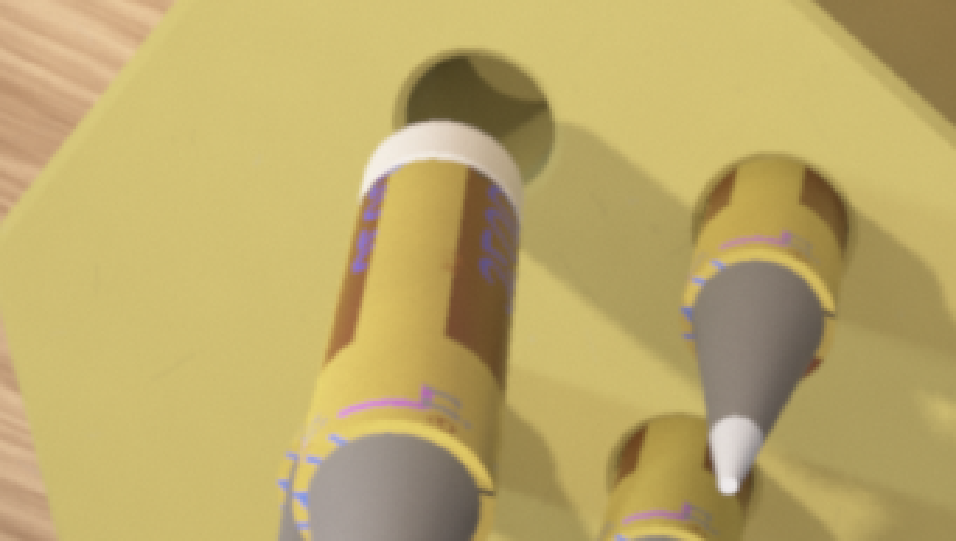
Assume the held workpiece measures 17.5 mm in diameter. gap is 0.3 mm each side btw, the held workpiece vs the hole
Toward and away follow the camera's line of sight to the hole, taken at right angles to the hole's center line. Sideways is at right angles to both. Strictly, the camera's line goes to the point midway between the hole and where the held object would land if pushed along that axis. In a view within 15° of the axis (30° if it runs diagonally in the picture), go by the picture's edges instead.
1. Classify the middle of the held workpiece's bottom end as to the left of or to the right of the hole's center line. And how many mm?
0.0 mm
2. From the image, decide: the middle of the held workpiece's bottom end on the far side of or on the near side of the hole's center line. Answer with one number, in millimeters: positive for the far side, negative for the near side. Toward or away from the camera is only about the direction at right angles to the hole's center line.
-0.2
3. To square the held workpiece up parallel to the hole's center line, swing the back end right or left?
Left
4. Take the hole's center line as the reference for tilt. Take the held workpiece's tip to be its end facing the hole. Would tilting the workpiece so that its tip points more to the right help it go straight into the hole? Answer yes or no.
yes
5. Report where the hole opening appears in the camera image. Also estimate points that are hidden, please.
(478, 129)
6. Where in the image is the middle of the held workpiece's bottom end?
(444, 190)
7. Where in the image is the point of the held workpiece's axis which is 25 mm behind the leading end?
(428, 296)
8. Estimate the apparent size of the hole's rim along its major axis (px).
155
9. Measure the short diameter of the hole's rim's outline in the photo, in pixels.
138
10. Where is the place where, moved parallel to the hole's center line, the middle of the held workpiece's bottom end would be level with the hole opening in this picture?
(479, 128)
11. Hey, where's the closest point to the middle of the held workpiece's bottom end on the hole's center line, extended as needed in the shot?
(444, 191)
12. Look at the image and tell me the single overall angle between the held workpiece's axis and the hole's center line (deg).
8
